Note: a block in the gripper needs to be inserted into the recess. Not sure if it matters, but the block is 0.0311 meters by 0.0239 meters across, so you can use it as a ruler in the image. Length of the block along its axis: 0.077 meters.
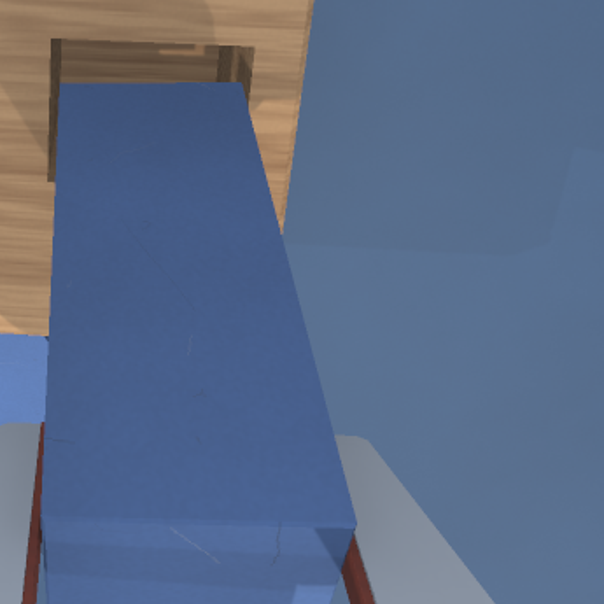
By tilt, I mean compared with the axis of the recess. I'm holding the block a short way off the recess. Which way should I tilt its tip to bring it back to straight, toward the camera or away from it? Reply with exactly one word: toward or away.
away
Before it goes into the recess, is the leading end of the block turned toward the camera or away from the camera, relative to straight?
toward
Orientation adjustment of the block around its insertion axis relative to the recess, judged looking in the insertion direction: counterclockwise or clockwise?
clockwise
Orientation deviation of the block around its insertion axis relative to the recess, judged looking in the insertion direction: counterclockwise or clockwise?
counterclockwise
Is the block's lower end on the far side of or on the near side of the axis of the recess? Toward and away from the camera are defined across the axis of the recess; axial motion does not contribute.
Far side
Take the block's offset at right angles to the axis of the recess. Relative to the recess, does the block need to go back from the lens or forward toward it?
Forward toward the lens, 2.3 mm.
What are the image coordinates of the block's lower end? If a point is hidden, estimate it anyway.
[147, 136]
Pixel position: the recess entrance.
[147, 117]
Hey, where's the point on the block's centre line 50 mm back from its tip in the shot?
[169, 369]
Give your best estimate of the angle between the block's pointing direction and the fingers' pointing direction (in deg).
14°
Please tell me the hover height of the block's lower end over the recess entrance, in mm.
3.3 mm
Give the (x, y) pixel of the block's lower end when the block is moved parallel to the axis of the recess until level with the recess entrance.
[146, 128]
